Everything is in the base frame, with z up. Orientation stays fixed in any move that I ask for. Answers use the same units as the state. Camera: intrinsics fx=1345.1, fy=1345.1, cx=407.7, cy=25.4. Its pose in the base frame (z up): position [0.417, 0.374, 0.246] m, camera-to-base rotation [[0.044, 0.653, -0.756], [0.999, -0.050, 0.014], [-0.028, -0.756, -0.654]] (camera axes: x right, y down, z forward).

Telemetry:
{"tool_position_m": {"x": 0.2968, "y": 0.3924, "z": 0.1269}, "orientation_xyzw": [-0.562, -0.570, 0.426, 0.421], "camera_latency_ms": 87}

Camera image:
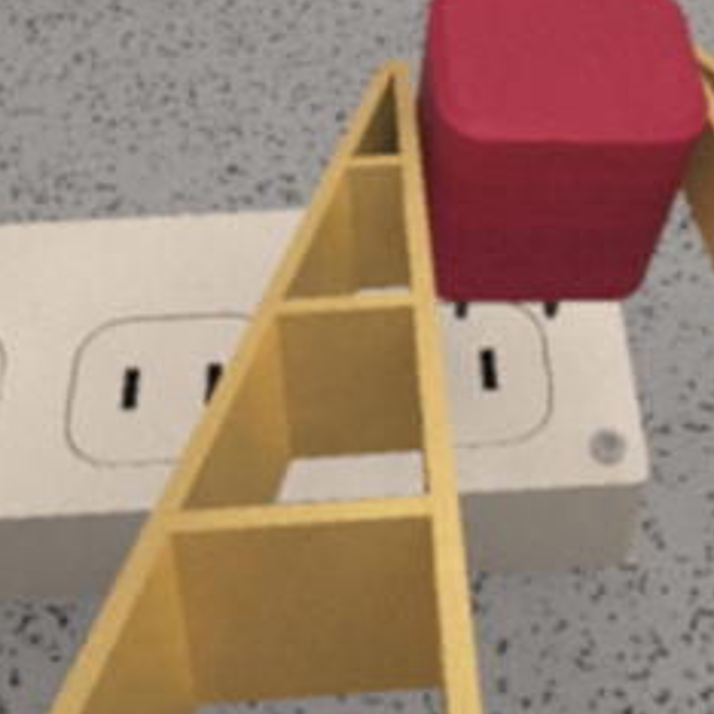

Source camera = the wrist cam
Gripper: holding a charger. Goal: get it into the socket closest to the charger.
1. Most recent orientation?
[-0.562, -0.570, 0.426, 0.421]

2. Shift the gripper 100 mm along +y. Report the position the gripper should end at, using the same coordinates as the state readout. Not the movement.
{"x": 0.2968, "y": 0.4924, "z": 0.1269}
